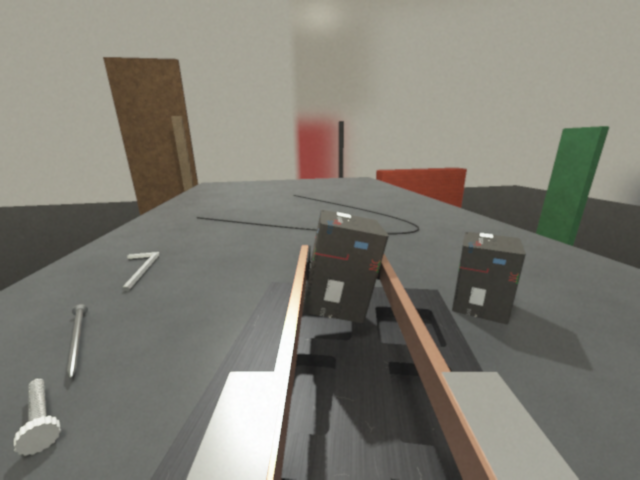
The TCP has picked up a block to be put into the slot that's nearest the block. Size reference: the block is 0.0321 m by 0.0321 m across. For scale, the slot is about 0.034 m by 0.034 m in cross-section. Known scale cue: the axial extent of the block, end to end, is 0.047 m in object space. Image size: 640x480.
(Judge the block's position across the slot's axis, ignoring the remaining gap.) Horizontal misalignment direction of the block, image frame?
right
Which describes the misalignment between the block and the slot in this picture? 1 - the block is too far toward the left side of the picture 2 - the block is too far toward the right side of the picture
2
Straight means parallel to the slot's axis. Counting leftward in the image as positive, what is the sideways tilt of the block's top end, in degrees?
-12°
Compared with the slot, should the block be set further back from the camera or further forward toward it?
Further back
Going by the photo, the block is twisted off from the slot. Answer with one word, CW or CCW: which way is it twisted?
CCW
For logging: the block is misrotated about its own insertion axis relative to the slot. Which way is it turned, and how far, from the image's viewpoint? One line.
counterclockwise 6 degrees
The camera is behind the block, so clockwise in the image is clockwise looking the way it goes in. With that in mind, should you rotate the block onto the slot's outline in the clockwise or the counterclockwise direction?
Rotate it in the clockwise direction.
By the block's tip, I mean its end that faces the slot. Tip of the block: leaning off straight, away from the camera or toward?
Toward
